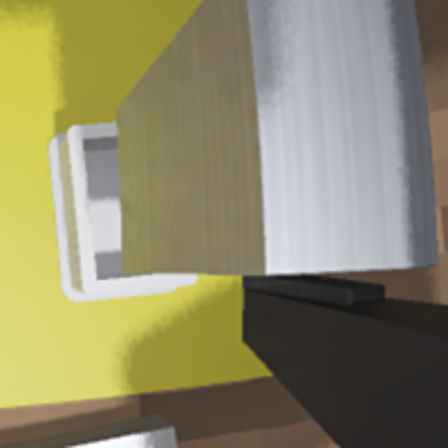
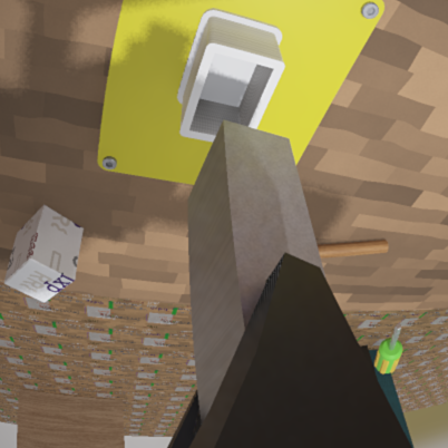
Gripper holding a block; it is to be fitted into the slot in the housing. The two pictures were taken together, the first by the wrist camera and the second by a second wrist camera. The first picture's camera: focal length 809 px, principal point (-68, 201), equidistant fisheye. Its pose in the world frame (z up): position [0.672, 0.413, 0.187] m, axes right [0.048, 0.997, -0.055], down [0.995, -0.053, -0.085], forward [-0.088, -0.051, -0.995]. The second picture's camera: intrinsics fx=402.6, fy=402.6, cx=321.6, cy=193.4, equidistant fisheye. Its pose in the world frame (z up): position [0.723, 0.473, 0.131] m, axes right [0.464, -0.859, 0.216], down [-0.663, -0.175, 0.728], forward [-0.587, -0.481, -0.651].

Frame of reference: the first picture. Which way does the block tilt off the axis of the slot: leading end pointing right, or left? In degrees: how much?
0.3 deg right

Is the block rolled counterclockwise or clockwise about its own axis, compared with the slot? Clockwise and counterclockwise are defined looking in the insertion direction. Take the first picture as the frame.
clockwise
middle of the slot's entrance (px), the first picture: (133, 205)
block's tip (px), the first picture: (168, 189)
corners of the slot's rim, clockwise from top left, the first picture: (82, 138), (168, 131), (183, 271), (96, 280)
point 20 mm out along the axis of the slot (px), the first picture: (155, 195)
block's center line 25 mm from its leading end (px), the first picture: (211, 170)
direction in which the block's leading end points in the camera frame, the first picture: [0.06, 0.09, 0.99]
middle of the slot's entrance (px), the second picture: (229, 100)
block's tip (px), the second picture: (235, 169)
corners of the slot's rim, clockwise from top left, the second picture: (214, 52), (274, 68), (242, 141), (189, 130)
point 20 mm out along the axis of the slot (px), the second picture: (232, 142)
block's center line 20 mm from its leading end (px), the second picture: (242, 234)
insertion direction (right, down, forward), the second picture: [-0.22, -0.73, 0.65]
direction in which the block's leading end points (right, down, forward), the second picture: [-0.22, -0.73, 0.65]
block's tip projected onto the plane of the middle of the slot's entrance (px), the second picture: (229, 100)
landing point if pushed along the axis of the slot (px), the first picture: (133, 204)
